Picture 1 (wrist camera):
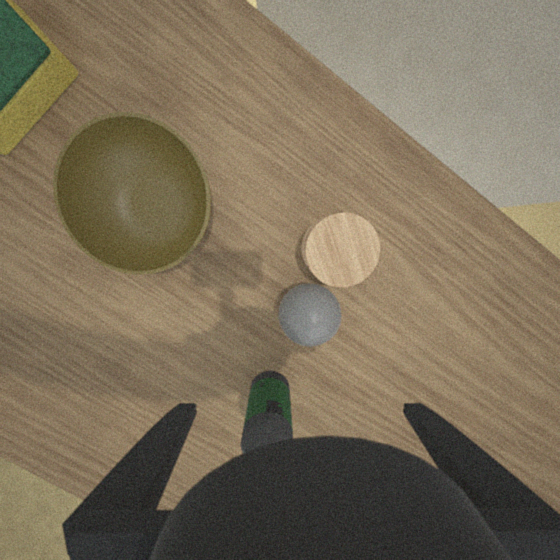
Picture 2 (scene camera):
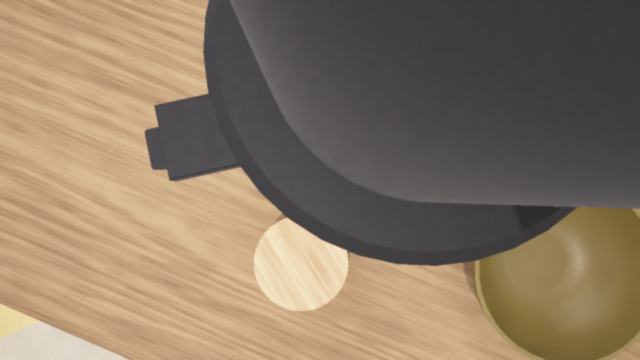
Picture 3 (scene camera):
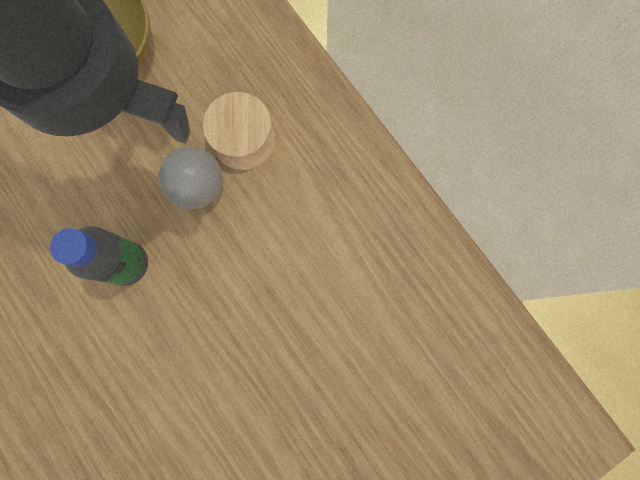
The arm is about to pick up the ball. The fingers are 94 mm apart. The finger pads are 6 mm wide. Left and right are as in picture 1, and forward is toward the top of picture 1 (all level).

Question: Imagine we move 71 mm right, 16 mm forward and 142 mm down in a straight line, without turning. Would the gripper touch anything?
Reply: Yes
